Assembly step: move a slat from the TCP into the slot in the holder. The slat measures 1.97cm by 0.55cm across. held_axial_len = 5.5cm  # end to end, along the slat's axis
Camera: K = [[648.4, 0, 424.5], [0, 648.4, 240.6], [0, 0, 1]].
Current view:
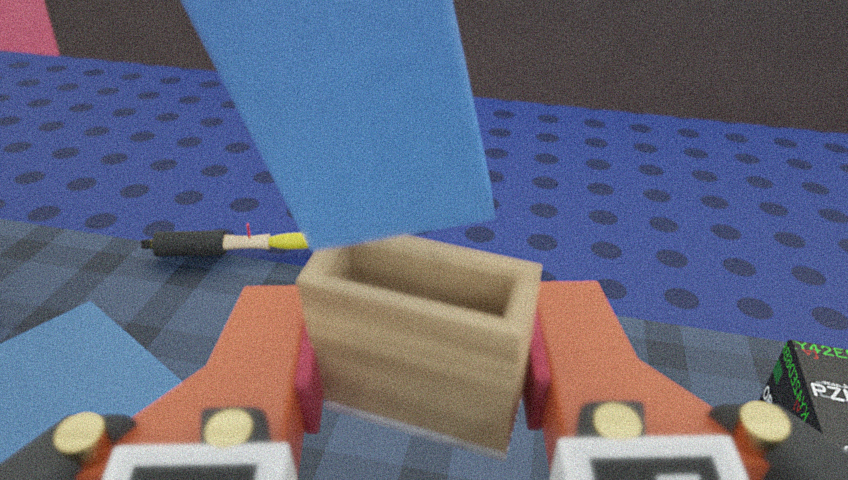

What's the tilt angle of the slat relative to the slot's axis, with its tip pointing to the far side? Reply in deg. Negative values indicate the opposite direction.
1
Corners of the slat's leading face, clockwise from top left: (317, 217), (490, 185), (495, 220), (312, 252)
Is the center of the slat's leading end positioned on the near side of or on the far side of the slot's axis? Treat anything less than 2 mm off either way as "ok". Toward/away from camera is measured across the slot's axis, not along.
Far side
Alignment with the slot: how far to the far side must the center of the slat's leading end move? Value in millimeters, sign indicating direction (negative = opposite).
-4
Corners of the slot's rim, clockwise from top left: (345, 235), (517, 274), (504, 314), (323, 271)
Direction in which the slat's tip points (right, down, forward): [0.23, 0.68, 0.69]
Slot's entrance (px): (419, 272)
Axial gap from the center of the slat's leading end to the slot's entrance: 5 mm
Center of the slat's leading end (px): (401, 219)
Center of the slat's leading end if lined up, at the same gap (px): (418, 242)
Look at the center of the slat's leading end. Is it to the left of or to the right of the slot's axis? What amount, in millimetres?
2 mm left
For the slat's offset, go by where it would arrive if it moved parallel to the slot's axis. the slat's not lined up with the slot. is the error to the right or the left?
to the left
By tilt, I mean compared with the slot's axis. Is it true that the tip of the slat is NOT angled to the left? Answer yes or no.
yes
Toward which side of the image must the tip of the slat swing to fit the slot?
Left
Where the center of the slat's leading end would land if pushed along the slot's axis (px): (403, 249)
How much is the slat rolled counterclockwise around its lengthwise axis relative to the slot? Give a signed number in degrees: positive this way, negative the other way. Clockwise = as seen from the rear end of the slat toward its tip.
19
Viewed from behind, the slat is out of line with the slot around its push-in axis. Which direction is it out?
Counterclockwise
